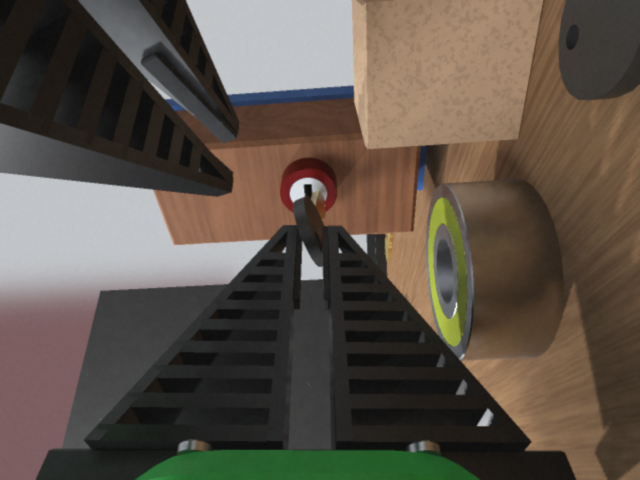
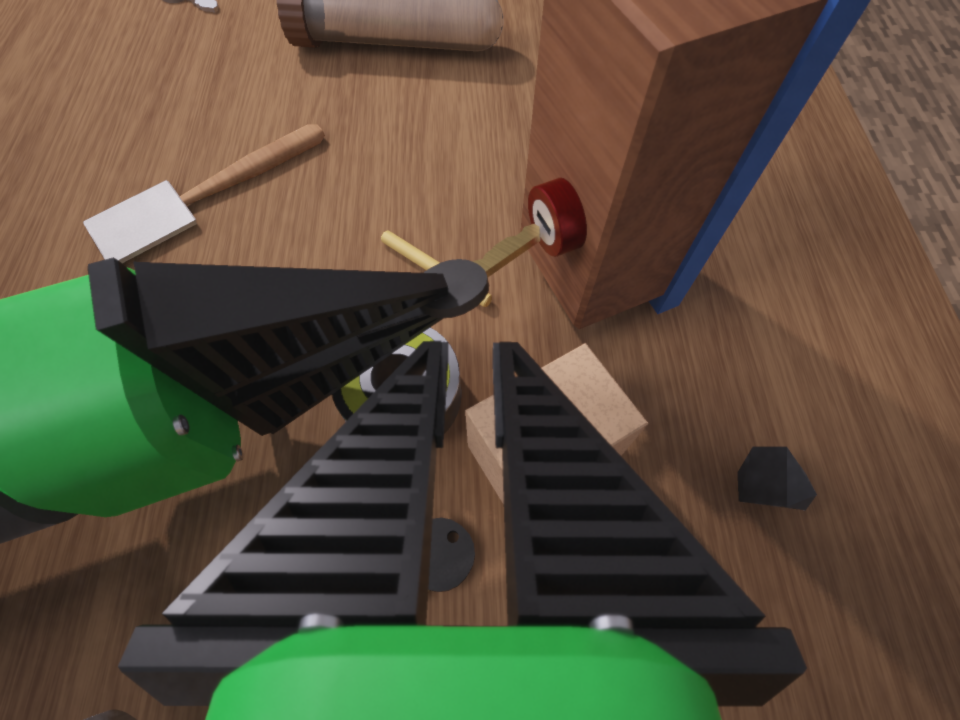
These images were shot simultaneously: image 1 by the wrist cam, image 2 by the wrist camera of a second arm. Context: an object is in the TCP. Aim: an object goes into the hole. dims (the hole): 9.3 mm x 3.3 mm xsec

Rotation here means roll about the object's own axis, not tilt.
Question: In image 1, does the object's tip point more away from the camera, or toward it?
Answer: Away
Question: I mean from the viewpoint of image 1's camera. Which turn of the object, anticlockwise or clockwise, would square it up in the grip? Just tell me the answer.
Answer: Clockwise
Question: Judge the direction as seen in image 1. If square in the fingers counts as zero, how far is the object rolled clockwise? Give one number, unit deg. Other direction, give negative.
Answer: -25
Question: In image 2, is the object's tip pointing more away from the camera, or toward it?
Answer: Away
